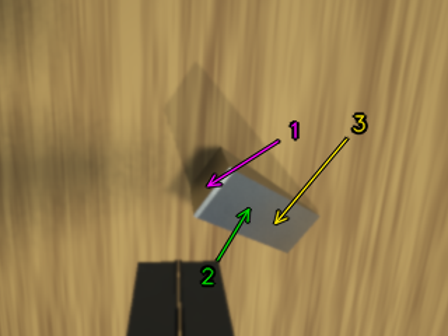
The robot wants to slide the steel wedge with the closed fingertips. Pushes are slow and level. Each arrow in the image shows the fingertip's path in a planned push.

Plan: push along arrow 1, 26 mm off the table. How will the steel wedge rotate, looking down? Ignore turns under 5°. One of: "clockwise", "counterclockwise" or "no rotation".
counterclockwise
